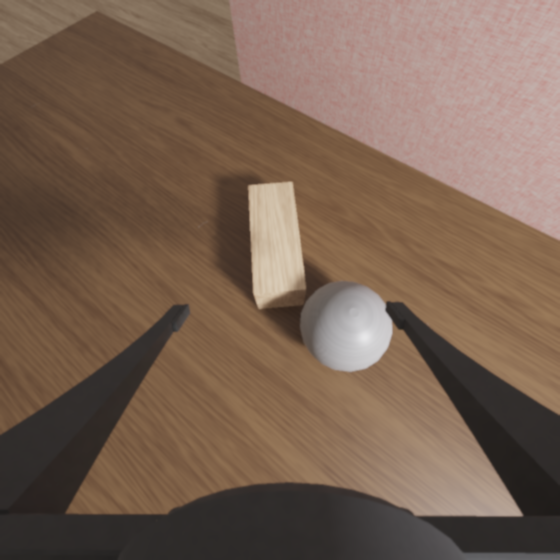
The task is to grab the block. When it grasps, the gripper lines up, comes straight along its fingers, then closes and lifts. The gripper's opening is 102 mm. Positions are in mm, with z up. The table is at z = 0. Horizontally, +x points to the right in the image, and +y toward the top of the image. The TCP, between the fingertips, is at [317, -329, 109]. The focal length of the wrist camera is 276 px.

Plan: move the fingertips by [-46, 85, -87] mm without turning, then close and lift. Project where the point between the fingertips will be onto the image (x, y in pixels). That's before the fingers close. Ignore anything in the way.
[237, 248]

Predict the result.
A finger hits the block on the way in.
